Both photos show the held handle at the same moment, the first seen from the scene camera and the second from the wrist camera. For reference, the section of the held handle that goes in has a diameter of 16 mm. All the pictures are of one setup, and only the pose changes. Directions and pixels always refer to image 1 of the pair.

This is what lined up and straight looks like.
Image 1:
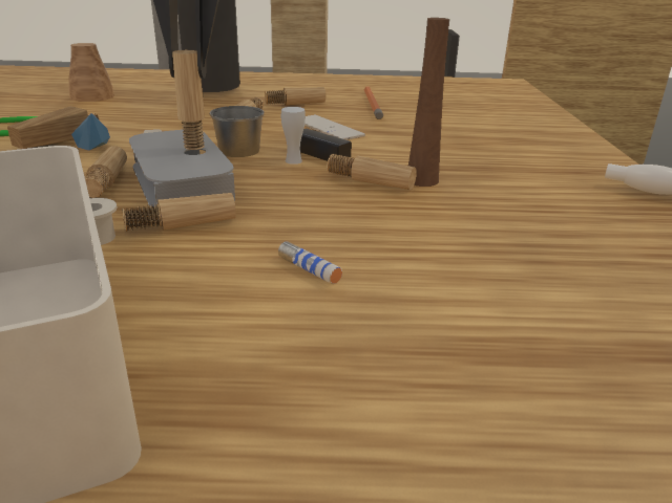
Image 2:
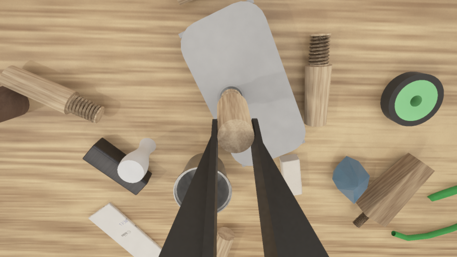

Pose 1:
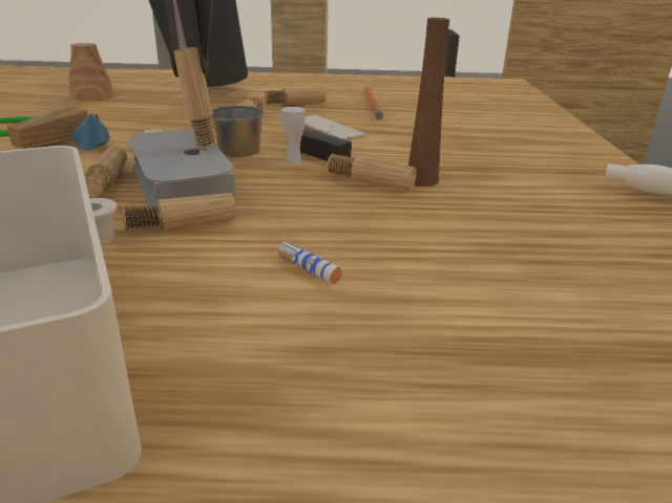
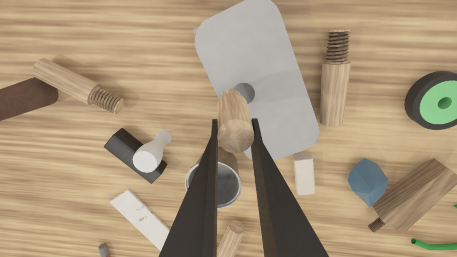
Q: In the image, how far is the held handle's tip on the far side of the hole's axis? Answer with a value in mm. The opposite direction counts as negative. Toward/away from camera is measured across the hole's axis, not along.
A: 0
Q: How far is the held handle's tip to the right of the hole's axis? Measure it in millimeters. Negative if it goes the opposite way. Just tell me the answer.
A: 9
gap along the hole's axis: 5 mm

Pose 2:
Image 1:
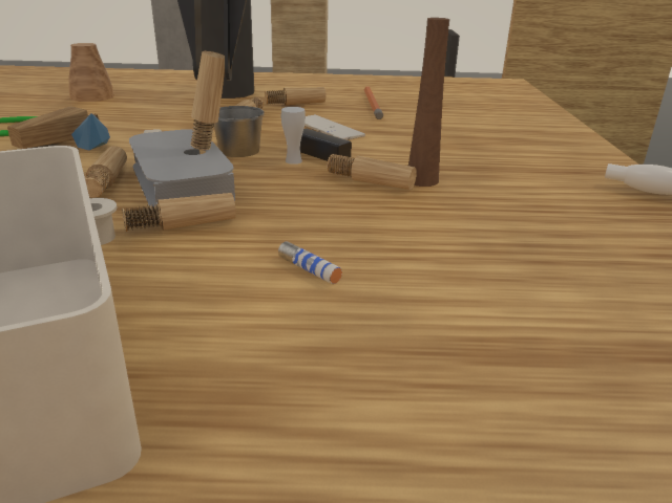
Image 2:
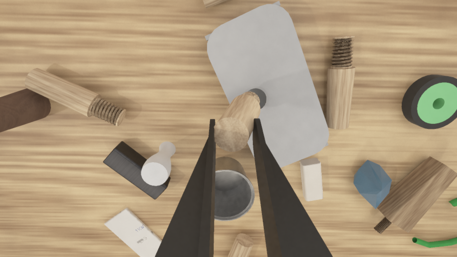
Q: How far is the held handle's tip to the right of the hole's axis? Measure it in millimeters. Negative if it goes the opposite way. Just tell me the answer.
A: 5
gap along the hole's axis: 3 mm

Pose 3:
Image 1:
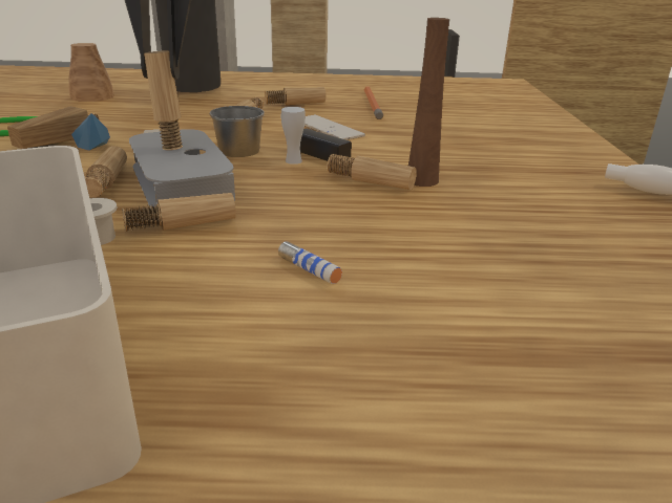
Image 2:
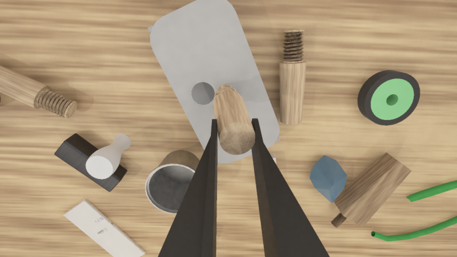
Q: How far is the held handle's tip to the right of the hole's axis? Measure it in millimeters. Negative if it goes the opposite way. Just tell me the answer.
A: -16
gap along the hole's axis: 2 mm

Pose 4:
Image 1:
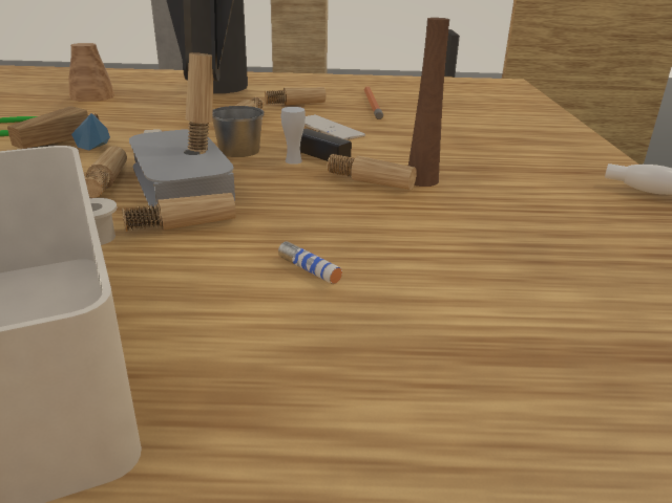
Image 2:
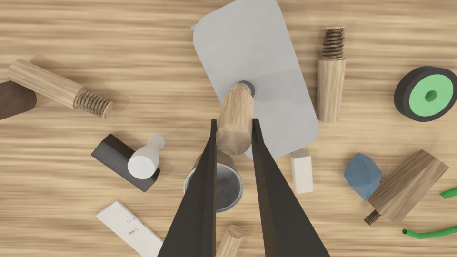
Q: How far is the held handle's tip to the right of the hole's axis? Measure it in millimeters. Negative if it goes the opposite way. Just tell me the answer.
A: 2
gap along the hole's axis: 1 mm
